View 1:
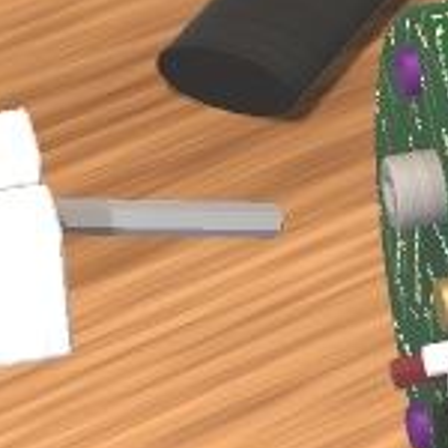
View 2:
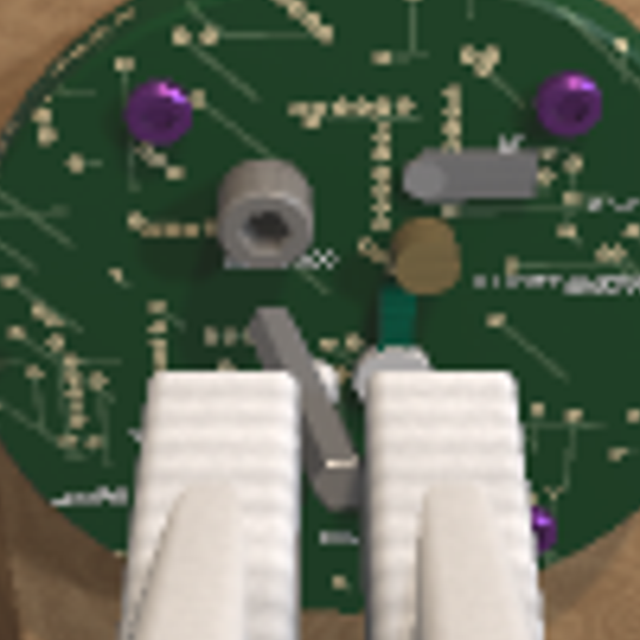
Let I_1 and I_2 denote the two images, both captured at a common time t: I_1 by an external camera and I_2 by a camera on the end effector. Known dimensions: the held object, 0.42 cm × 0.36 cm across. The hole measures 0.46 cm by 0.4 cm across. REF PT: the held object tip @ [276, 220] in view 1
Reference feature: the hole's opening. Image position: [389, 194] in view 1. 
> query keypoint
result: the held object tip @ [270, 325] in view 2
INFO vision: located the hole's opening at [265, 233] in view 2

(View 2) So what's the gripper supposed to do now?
Swing the held object's back end 7° left and 19° away from the camera, pivoting on its leading end. Move the held object 0.6 mm toward the camera. Then push it straight in.
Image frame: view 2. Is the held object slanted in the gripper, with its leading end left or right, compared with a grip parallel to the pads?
Left
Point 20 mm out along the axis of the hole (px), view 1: [222, 225]
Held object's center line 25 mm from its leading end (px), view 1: [78, 216]
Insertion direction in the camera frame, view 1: [0.94, -0.16, 0.31]
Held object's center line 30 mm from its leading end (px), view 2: [326, 451]
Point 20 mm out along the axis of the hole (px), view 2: [268, 365]
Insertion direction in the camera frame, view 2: [-0.04, -0.67, 0.74]
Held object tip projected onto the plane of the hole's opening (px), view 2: [268, 238]
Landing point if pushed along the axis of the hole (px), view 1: [389, 199]
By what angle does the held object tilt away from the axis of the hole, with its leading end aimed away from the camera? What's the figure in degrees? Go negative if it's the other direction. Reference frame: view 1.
17
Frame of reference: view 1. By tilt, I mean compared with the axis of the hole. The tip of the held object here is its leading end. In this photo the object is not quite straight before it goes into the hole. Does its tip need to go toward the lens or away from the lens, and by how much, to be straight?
Toward the lens, 17°
